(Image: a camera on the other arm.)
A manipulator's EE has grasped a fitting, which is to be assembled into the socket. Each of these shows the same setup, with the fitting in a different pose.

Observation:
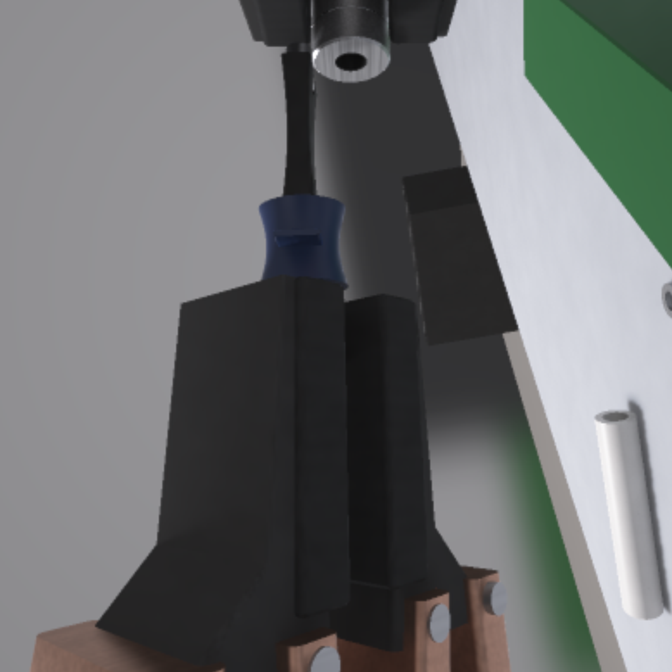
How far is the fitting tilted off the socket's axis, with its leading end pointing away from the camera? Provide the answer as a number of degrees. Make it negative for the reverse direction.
-1
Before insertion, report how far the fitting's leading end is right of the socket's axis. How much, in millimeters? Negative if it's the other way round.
-8.7
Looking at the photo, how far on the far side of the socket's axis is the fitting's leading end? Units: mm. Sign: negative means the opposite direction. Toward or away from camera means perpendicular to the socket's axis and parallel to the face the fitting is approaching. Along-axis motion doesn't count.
-3.8
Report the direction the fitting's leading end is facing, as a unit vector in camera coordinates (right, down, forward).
[-0.04, -0.97, 0.22]

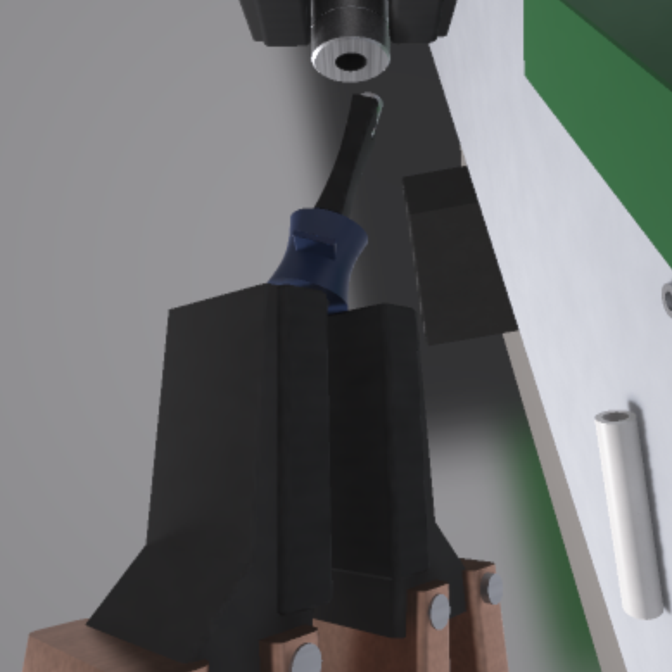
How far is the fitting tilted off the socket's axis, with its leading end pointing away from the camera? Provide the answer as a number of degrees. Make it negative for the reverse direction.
10
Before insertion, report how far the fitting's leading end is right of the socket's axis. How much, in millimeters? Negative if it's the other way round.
3.3
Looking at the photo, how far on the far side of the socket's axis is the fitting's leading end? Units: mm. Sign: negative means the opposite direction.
8.1
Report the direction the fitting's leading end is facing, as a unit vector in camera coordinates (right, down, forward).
[0.25, -0.88, 0.39]

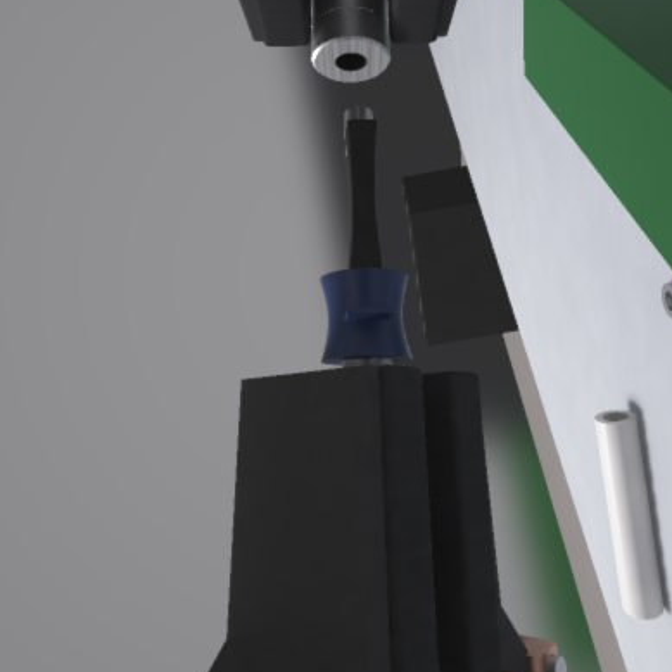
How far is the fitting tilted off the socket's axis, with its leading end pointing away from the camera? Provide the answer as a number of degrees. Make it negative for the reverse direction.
0
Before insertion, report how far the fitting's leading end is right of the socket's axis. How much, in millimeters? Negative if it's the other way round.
0.9
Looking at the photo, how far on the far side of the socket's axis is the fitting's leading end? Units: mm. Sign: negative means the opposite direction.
-3.3
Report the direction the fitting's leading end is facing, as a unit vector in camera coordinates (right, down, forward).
[-0.03, -0.97, 0.24]

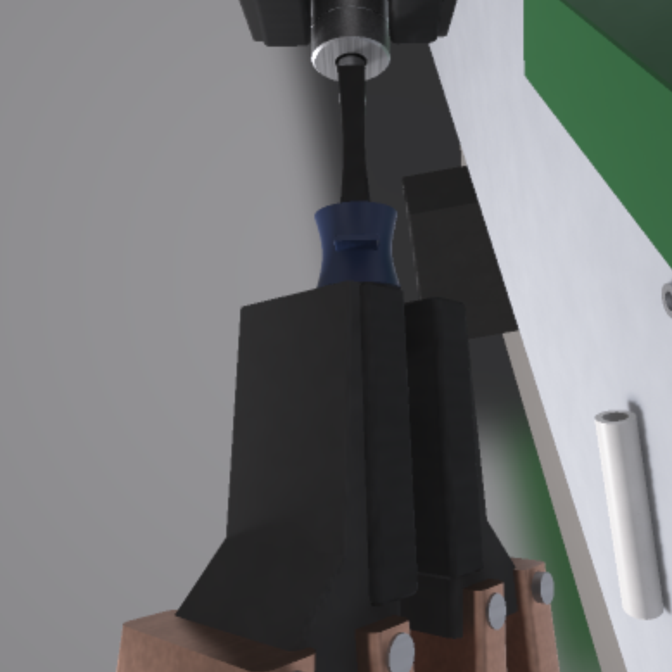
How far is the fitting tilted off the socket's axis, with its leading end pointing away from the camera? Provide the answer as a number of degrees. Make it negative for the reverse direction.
0
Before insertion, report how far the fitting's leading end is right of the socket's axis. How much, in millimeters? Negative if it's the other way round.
0.0
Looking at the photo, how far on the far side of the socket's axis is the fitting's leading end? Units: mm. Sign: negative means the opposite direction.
0.0
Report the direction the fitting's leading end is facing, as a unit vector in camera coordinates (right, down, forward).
[-0.03, -0.97, 0.24]

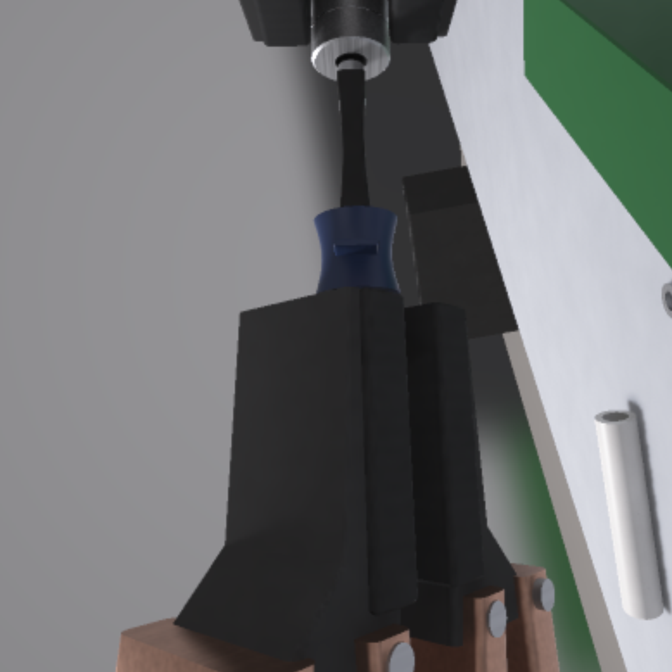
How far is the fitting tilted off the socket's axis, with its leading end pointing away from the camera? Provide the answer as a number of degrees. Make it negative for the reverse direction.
0
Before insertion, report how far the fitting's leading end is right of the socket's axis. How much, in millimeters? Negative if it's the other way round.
-0.1
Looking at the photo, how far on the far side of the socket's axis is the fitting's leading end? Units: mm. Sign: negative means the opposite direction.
-0.1
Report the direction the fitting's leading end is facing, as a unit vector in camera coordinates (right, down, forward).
[-0.03, -0.97, 0.24]

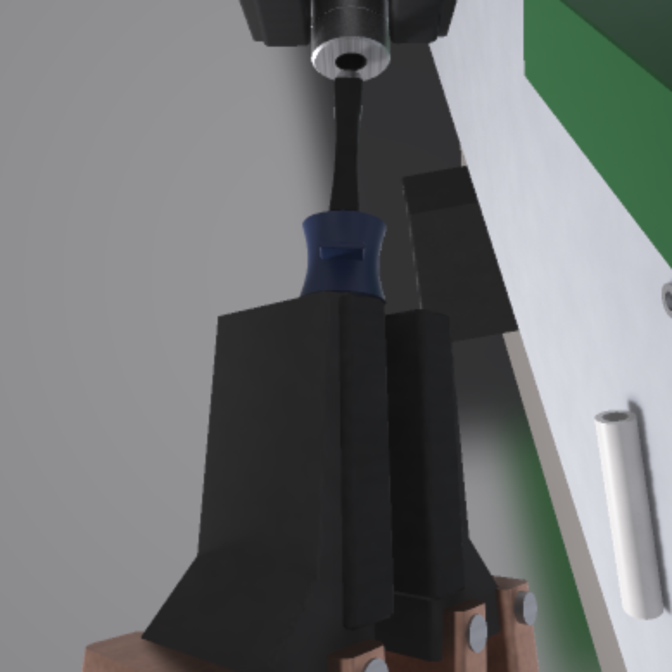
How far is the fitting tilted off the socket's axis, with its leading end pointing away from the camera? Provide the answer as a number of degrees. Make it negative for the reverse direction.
4
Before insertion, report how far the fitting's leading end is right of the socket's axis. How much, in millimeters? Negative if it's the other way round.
-0.4
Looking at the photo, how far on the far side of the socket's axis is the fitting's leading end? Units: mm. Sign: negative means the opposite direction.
1.2
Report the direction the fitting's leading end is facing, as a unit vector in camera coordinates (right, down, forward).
[0.02, -0.95, 0.30]

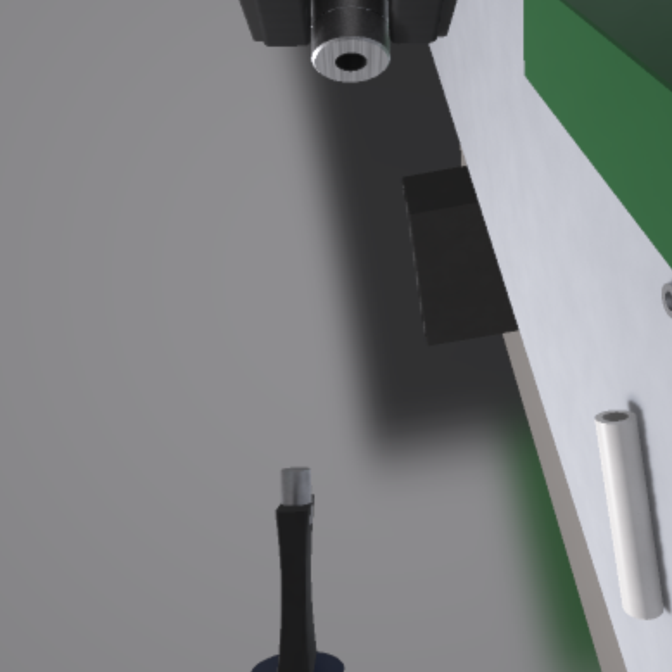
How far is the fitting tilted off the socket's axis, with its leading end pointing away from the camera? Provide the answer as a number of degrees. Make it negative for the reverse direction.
-4
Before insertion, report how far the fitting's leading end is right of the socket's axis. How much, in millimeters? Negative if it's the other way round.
-10.2
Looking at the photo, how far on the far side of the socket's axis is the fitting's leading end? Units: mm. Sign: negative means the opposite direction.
3.6
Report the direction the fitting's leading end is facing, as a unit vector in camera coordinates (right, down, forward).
[-0.03, -0.98, 0.17]

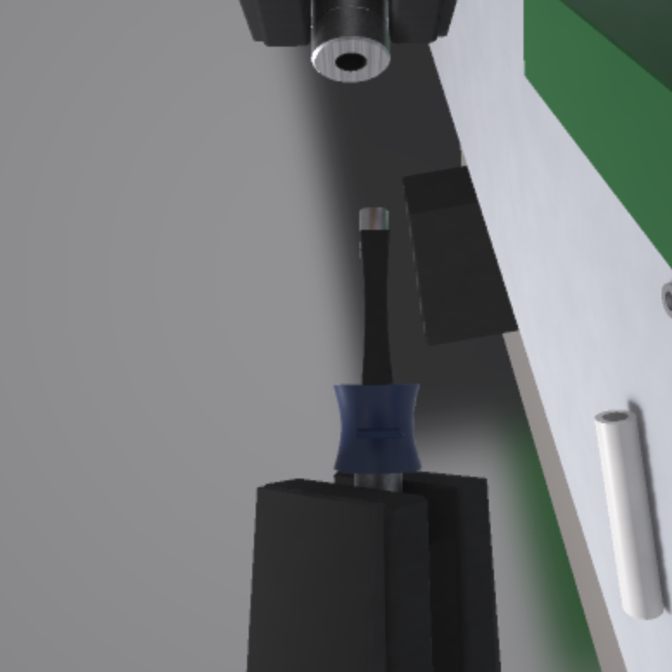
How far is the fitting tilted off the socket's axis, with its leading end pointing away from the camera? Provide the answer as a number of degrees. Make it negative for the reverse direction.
-4
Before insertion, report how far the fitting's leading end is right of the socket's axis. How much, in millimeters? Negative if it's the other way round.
2.9
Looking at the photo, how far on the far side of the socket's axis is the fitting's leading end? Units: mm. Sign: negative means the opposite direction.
0.3
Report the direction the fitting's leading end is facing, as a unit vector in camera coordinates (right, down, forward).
[-0.02, -0.99, 0.16]
